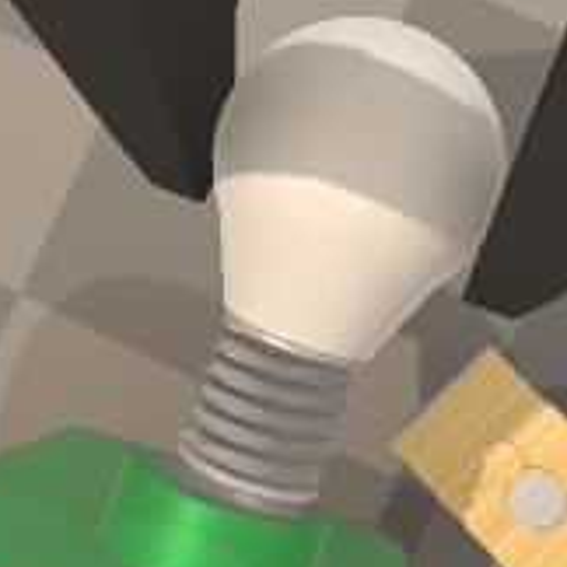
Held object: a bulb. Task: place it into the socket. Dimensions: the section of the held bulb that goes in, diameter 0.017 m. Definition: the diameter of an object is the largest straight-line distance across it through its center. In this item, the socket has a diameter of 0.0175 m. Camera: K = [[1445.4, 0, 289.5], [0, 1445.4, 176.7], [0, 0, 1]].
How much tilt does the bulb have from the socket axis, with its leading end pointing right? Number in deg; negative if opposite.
-1.7
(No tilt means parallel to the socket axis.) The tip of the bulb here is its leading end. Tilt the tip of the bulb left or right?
Right
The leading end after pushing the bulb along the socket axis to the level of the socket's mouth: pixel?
[240, 488]
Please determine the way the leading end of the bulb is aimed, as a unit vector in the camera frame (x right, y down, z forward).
[-0.34, 0.94, 0.06]
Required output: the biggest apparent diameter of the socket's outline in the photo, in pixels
159
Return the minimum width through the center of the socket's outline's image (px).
30
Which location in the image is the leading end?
[245, 473]
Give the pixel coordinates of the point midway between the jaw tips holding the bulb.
[345, 216]
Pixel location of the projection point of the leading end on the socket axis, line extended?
[234, 471]
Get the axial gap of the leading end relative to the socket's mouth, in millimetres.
1.8
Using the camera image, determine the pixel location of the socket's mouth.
[228, 487]
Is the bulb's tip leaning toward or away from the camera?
It's leaning away from the camera.
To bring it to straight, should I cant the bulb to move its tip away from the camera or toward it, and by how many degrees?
Tip toward the camera, 5.4°
